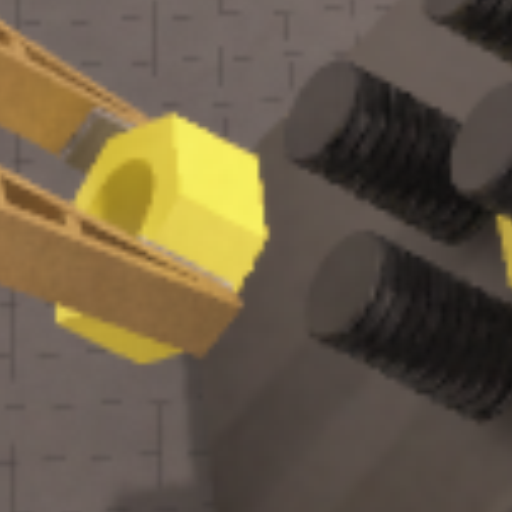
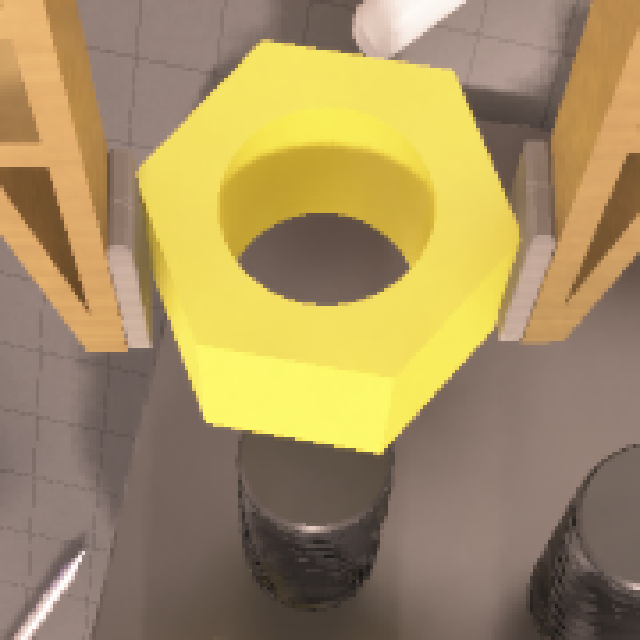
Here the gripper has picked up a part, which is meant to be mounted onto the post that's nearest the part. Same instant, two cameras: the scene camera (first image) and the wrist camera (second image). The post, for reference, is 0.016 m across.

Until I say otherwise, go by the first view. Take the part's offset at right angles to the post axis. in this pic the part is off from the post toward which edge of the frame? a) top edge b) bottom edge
b
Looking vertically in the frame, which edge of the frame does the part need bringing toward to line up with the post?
The top edge
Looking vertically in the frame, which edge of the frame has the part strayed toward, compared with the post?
The bottom edge
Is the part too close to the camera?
No.
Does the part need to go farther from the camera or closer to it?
Closer to the camera, by 2.6 mm.
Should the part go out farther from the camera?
No
